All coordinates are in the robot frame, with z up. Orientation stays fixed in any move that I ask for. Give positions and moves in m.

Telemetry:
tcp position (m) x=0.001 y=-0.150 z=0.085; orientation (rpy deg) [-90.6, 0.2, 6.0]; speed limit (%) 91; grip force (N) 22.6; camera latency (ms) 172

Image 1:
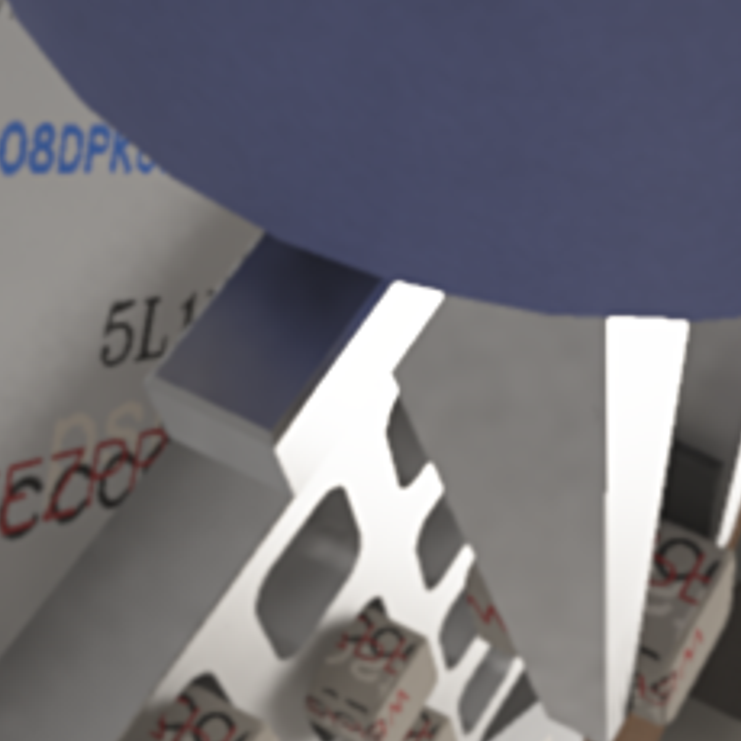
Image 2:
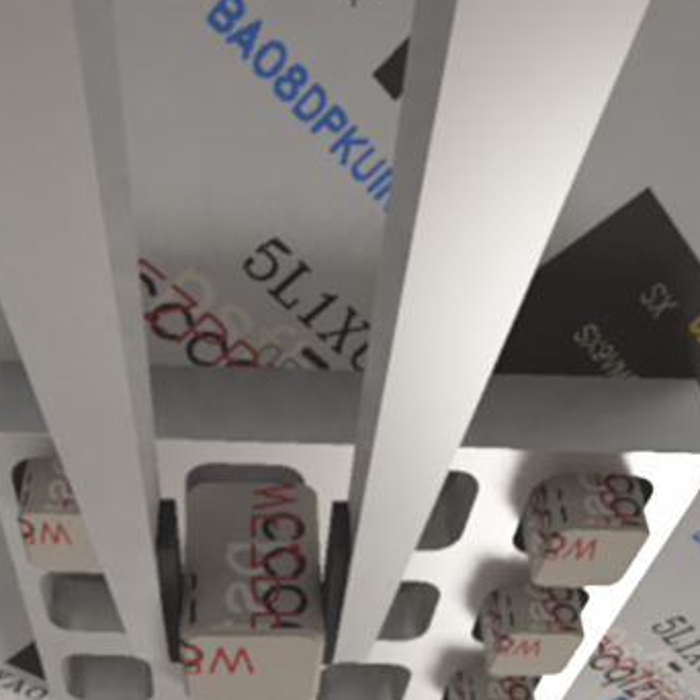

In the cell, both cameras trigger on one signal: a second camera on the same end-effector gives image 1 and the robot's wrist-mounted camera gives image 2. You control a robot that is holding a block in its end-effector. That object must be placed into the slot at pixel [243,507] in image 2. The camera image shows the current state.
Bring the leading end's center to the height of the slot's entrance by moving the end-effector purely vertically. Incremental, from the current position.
x=0.000 y=0.000 z=-0.041
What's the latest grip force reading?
22.6 N
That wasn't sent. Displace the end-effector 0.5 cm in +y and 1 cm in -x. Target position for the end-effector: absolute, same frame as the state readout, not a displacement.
x=-0.009 y=-0.145 z=0.085
